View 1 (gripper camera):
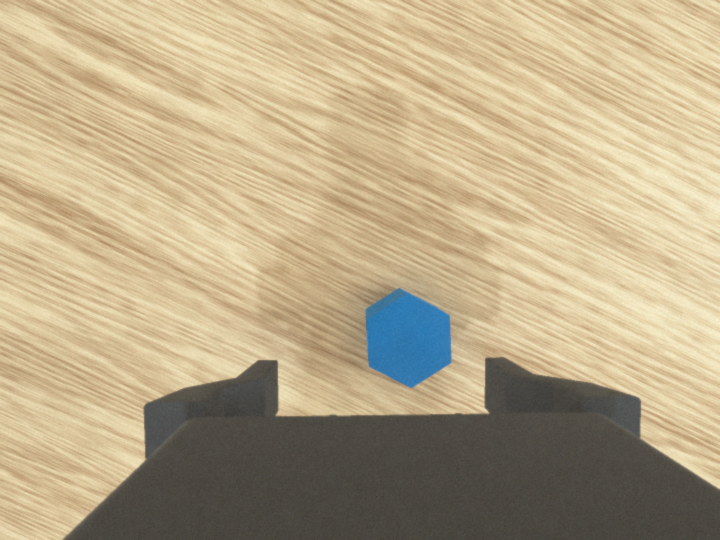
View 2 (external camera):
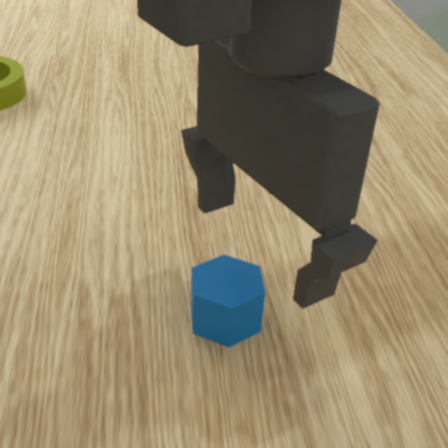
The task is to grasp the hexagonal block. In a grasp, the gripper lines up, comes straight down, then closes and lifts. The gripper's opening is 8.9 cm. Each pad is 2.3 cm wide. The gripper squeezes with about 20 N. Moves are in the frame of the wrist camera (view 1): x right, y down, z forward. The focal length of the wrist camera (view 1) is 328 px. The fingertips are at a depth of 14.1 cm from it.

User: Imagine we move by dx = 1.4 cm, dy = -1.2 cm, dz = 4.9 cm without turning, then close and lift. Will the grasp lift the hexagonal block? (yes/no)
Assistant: yes
